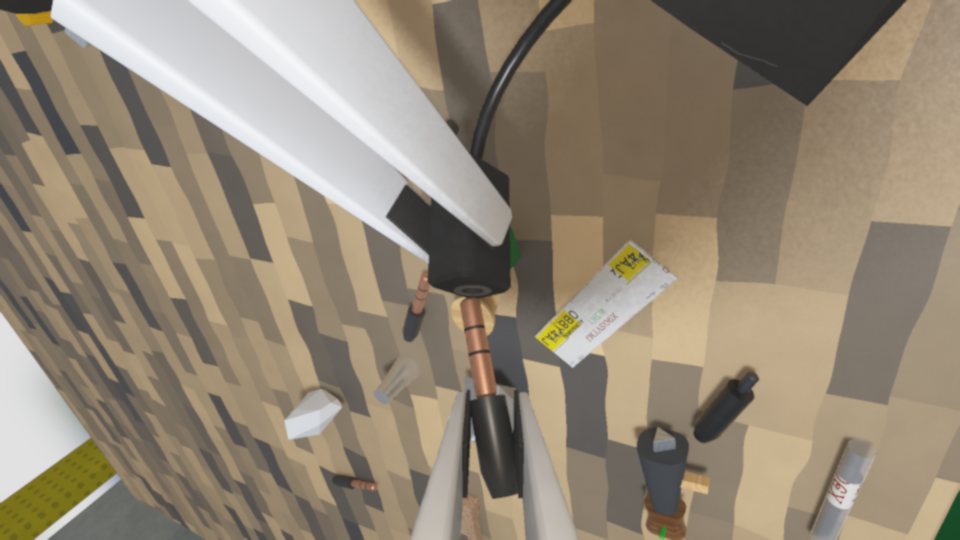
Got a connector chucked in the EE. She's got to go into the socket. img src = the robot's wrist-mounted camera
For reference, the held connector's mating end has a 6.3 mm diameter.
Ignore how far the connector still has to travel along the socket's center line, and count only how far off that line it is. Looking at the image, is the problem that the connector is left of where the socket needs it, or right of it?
It's left of it.
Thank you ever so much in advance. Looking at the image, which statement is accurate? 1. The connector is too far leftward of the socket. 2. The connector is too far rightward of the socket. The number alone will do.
1
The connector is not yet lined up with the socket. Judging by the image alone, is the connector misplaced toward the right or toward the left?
Toward the left
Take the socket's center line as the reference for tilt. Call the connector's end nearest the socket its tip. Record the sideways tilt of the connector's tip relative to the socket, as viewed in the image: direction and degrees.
Left, 11°
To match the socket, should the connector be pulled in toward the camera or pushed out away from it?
Pulled in
